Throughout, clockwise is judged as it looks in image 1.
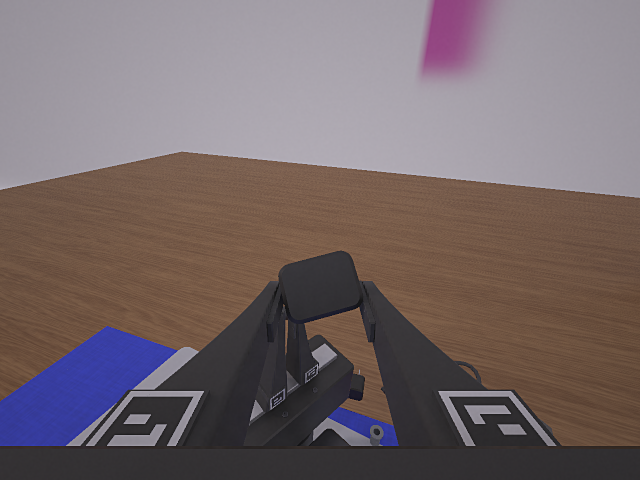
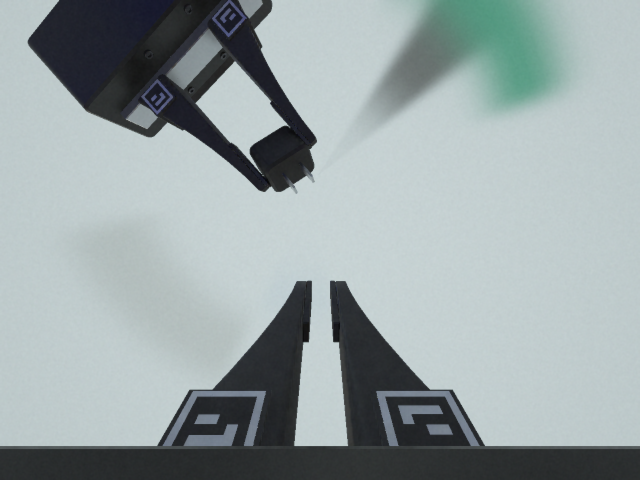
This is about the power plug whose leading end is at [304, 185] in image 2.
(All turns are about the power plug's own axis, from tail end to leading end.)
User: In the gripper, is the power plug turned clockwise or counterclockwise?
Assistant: Counterclockwise

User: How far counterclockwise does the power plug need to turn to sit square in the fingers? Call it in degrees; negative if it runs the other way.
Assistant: -15
